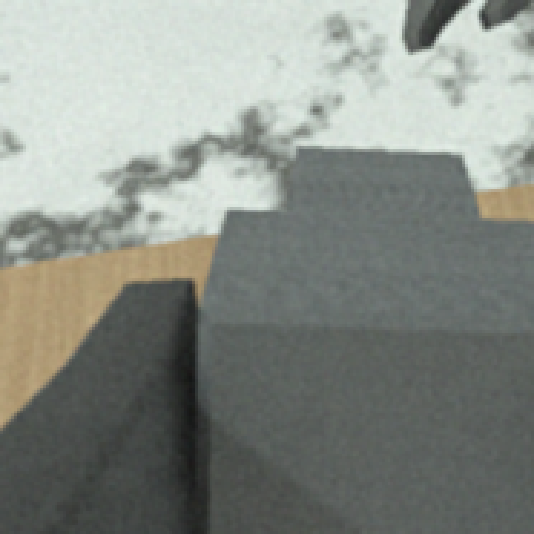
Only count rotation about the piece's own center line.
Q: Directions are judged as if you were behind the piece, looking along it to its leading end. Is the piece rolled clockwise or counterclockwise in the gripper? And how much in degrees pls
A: clockwise, 7°

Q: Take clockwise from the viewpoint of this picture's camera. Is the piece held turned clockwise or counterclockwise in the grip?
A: clockwise

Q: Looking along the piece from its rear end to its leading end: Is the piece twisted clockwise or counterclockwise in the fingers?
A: clockwise
